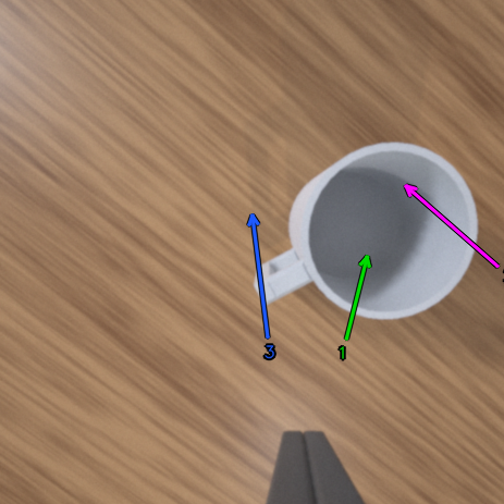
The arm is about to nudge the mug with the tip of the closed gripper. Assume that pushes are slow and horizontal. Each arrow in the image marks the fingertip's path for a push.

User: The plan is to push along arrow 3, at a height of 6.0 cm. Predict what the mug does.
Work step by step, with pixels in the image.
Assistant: The push goes from (267, 337) to (252, 215).
In the image, it goes mostly up.
The center of mass is at (350, 233). Projected to the push's height, it's at (357, 235).
The push's line passes left of the center of mass.
Pushing up, left of the center of mass, turns it clockwise.
Answer: It slides, and turns clockwise by about 40° (seen from above).
